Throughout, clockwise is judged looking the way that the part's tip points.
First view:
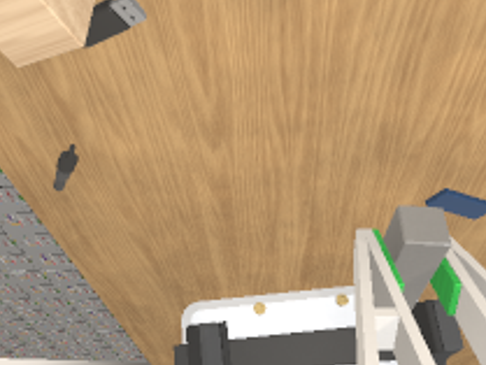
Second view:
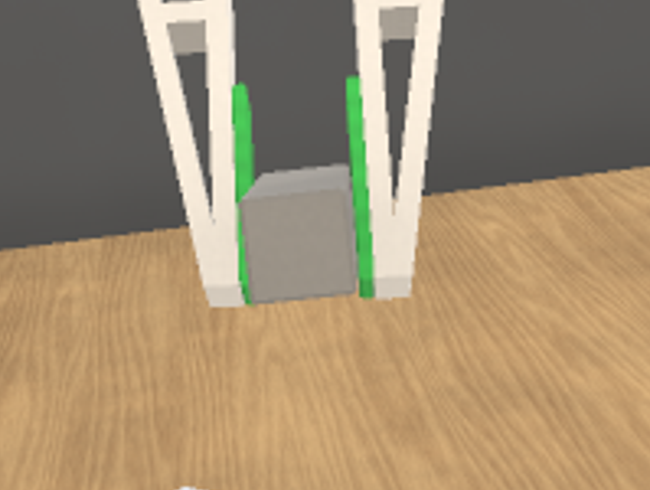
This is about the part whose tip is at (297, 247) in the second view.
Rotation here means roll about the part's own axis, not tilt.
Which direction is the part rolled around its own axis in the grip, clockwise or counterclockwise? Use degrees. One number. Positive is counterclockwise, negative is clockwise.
-3
